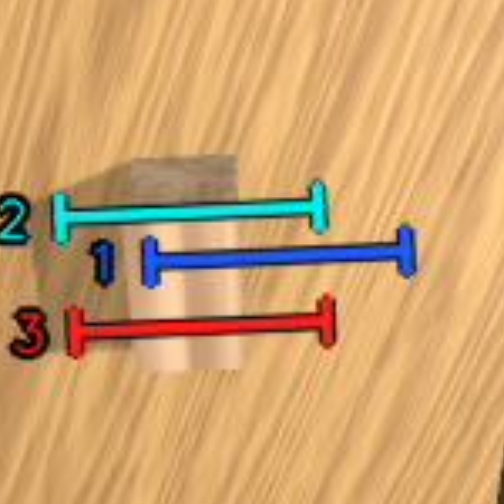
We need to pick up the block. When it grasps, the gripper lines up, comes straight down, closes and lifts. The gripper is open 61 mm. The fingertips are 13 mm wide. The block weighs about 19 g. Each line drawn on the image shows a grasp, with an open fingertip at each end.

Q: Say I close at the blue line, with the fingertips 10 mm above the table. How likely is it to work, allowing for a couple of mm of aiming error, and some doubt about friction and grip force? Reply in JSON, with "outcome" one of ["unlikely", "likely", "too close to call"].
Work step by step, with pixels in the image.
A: Open fingertips: [150, 262] and [406, 250]
Way in: a finger hits the block at [138, 331].
Answer: {"outcome": "unlikely"}
